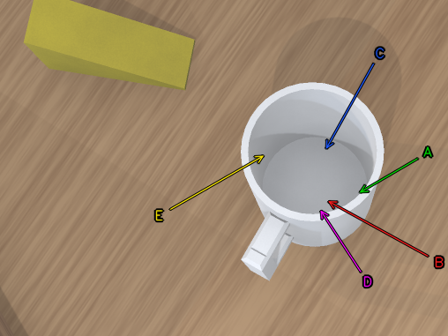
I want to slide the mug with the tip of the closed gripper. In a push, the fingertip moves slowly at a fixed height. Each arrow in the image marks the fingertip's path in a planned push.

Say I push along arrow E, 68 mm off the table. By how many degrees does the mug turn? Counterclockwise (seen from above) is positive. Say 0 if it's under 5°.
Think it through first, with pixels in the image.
The push goes from (170, 209) to (262, 156).
In the image, it goes mostly right.
The center of mass is at (308, 184). Projected to the push's height, it's at (306, 168).
The push's line passes above the center of mass.
Pushing right, above the center of mass, turns it clockwise.
Answer: -11
